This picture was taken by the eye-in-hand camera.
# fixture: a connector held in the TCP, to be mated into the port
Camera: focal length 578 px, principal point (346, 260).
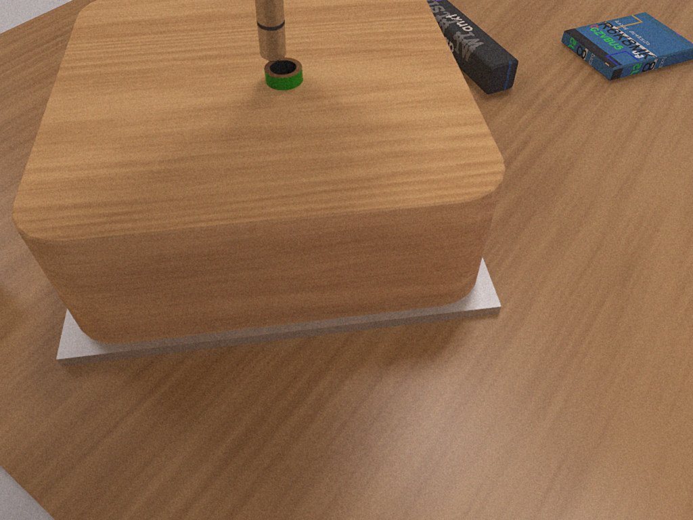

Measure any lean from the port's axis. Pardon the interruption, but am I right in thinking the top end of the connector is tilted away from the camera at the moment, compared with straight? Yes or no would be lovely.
No
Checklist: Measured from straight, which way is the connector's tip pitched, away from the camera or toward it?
The tip is pitched 7° away from the camera.
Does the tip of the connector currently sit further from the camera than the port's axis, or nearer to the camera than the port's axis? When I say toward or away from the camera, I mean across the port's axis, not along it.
Further
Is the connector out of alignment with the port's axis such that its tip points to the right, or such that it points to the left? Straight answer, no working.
Left
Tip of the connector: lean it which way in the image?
Right
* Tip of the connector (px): (273, 55)
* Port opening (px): (283, 67)
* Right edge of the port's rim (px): (296, 66)
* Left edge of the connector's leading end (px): (264, 56)
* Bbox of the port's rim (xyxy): [269, 60, 296, 75]
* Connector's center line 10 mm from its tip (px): (270, 18)
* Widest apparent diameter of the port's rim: 27 px
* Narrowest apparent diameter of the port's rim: 15 px
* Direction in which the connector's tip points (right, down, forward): [-0.04, 0.56, 0.83]
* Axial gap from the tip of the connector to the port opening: 2.5 mm
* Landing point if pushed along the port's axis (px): (274, 65)
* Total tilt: 7 degrees
